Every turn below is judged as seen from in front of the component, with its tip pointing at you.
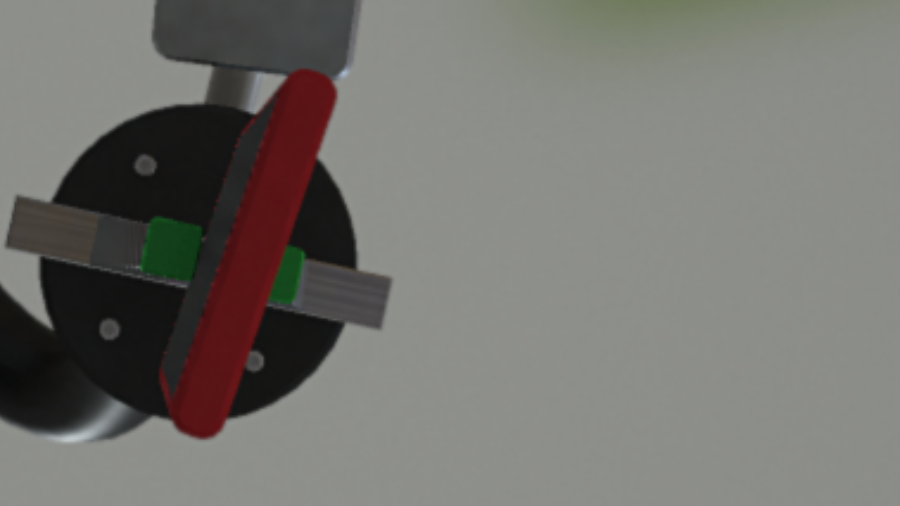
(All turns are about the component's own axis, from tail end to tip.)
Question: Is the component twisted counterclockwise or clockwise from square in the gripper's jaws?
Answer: Clockwise

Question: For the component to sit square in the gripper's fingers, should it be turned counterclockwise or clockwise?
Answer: Counterclockwise
